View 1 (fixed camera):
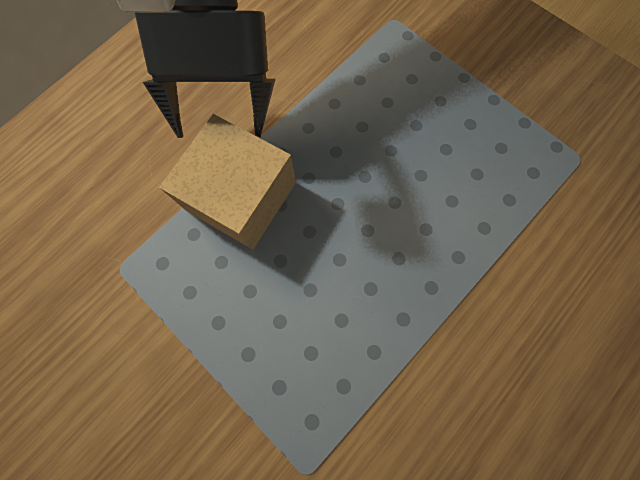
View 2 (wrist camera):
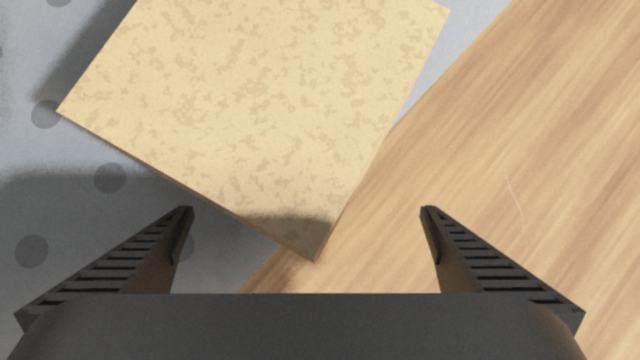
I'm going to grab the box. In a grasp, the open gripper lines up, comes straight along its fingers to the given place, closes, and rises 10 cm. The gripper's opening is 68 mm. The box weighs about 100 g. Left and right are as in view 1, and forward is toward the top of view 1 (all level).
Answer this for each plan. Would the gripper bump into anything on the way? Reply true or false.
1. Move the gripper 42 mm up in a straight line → false
